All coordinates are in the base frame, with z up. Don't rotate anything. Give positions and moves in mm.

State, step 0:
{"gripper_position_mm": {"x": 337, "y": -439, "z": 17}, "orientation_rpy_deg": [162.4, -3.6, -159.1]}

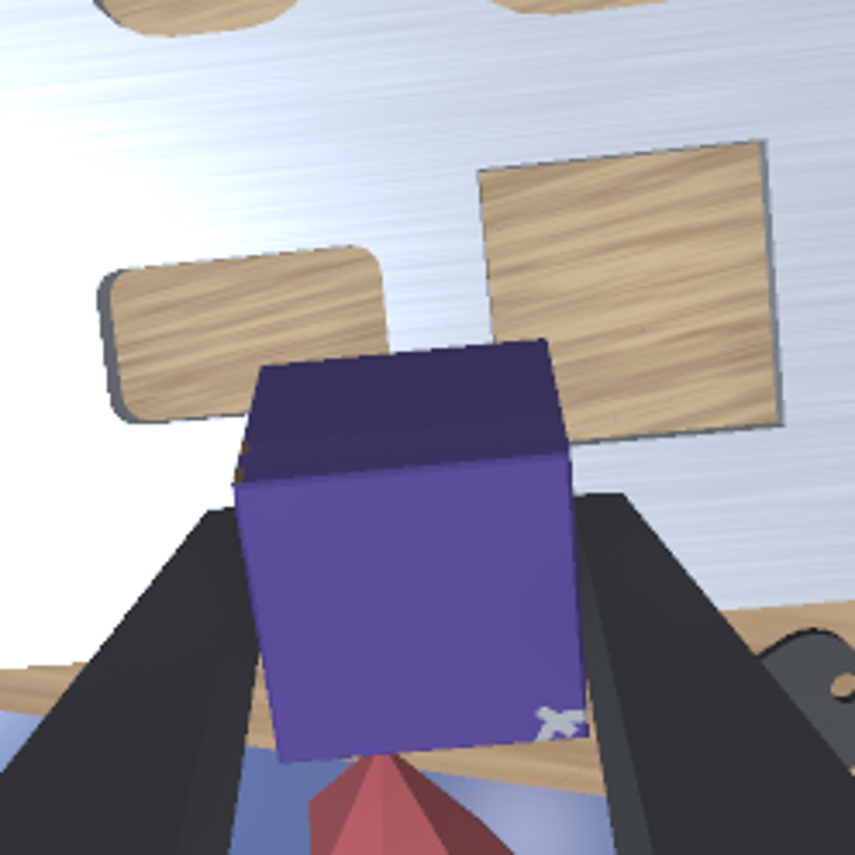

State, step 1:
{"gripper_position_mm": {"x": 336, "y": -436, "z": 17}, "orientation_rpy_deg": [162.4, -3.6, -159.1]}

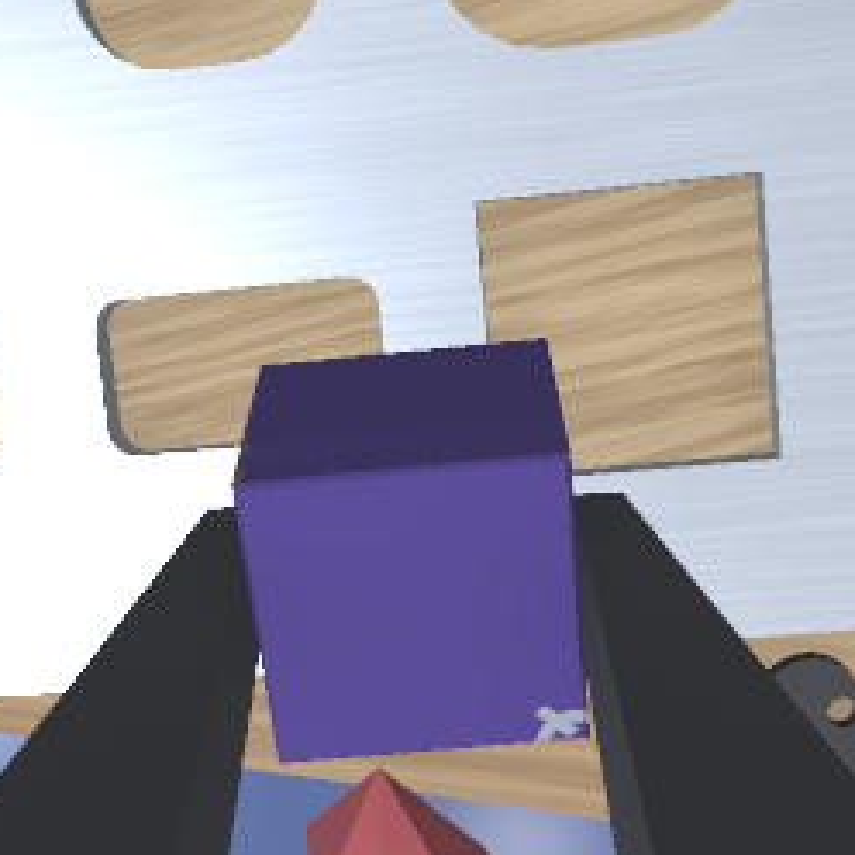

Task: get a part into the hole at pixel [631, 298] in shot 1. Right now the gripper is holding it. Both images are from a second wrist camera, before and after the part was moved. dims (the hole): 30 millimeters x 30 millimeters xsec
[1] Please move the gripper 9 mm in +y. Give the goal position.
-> {"x": 336, "y": -427, "z": 17}
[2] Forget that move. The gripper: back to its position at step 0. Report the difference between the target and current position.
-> {"x": 1, "y": -3, "z": 0}
